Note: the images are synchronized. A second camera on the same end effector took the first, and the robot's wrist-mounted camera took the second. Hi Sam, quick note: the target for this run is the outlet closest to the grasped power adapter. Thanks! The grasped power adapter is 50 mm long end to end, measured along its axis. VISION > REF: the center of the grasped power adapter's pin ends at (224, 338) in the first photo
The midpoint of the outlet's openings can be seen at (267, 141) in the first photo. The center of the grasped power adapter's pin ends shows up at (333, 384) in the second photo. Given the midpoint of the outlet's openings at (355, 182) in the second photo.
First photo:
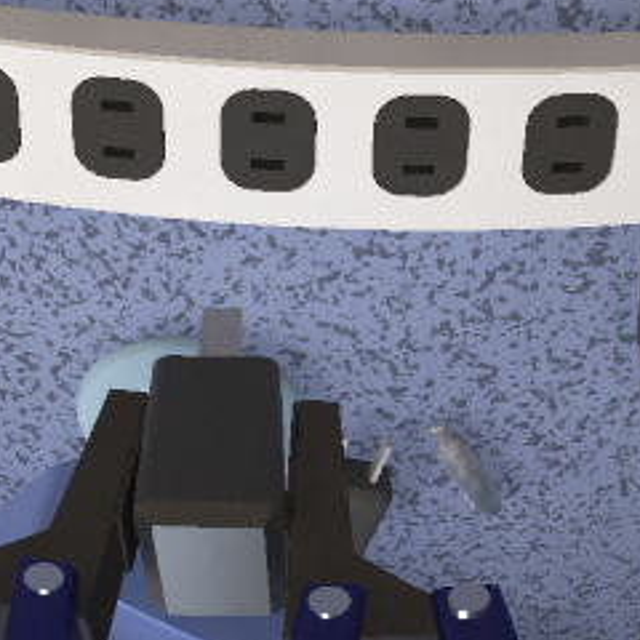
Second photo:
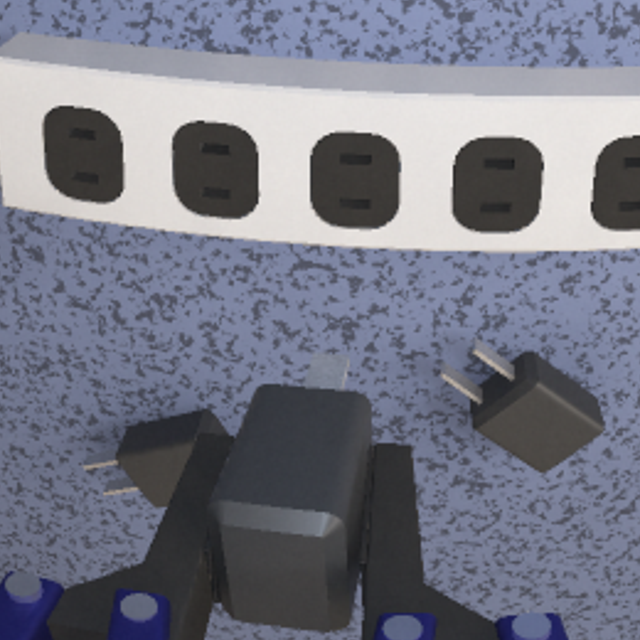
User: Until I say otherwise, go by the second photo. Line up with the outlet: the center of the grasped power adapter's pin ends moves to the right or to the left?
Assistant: left
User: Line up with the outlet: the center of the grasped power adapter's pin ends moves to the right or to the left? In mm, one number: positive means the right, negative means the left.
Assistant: -1.6
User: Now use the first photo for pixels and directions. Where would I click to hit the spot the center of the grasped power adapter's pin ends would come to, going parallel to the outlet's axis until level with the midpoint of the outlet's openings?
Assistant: (262, 130)
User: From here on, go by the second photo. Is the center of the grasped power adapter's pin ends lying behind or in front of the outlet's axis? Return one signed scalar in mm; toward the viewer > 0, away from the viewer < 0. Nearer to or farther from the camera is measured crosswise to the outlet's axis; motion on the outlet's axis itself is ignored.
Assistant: -2.8
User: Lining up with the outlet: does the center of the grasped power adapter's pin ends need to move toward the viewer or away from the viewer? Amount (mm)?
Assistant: 2.8 mm toward
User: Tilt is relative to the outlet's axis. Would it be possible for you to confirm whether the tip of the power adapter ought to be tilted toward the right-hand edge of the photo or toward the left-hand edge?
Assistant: It ought to be tilted toward the left-hand edge.
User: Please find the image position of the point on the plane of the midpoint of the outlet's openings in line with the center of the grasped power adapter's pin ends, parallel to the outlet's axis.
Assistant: (360, 192)
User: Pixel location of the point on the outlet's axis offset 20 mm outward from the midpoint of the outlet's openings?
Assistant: (349, 219)
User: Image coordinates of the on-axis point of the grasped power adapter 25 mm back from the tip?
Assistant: (308, 470)
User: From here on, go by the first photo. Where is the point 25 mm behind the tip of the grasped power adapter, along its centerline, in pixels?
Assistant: (219, 442)
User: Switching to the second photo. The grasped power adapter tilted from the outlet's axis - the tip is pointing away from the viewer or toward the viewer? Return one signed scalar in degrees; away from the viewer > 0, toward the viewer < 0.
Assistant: 2
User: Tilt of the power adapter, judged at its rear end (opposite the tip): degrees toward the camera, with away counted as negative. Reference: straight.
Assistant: 2°
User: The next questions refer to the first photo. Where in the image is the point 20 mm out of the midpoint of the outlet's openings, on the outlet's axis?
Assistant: (260, 183)
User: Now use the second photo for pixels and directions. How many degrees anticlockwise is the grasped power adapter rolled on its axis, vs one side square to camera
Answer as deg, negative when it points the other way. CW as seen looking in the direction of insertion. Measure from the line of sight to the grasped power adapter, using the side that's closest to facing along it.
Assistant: 14
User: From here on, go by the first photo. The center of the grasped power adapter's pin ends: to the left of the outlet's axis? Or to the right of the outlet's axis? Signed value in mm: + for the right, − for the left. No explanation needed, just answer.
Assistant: -1.7
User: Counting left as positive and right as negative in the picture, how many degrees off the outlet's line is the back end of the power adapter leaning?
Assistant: -4°
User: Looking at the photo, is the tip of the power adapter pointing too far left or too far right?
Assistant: It's pointing too far left.
